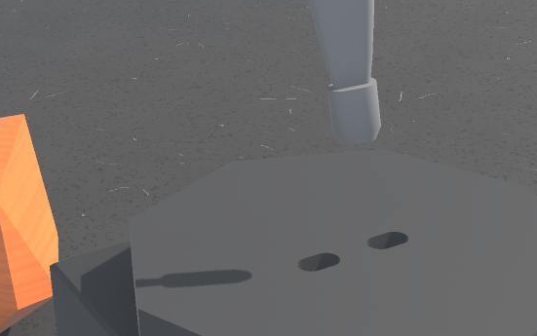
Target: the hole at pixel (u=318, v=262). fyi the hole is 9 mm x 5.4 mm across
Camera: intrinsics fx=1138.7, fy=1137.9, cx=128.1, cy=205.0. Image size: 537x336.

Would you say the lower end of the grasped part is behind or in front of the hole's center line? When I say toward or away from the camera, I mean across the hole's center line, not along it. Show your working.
Leading end at (358, 139), hole at (318, 262)
Gap along the axis ≈ 26.7 mm
Pushed straight in, it lands at (354, 265)
Its miss has a component of 2.5 px toward the viewer
Scale that way ≈ 2.56 px/mm
Offset = 2.5 / 2.56 = 1.0 mm
Answer: in front
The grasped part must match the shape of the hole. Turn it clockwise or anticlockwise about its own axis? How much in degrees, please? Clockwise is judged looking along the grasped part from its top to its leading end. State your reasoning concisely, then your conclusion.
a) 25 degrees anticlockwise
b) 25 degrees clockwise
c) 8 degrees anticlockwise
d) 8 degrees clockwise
Across its leading end, its midline runs from (341, 142) to (375, 136)
Matched to the hole, that would run from (343, 145) to (372, 134)
So it's rolled about 25° clockwise
Answer: a
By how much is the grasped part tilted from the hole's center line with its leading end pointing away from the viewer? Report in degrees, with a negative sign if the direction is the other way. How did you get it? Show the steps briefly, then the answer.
Leading end at (358, 139)
20 mm back along its center line: (346, 37)
If it were straight, that would be at (360, 36)
The difference has a component of 0.0 px toward the viewer
At about 1.85 px/mm, that's 0.0 / 1.85 = 0.0 mm
Its top leans asin(0.0 / 20) = 0° that way
Answer: 0
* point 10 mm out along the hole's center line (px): (319, 217)
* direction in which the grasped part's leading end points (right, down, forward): [0.19, 0.88, 0.43]
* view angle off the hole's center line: 60 degrees
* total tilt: 7 degrees
